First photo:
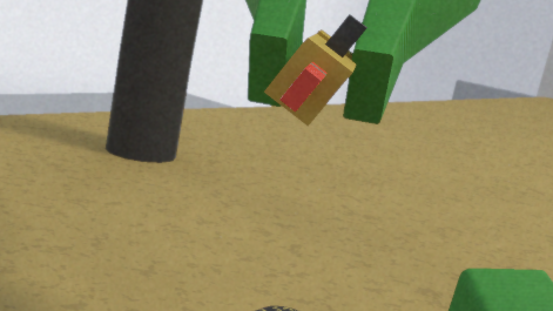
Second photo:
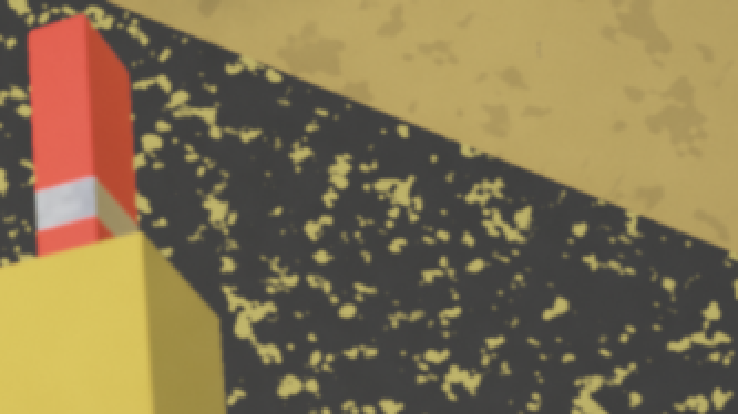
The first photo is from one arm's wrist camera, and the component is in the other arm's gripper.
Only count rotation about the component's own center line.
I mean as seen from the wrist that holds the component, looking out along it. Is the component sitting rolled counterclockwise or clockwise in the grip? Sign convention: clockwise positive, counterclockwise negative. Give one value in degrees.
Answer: -28
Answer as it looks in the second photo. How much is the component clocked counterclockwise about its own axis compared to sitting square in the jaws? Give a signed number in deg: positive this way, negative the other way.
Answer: 28
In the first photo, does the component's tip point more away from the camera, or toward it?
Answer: toward
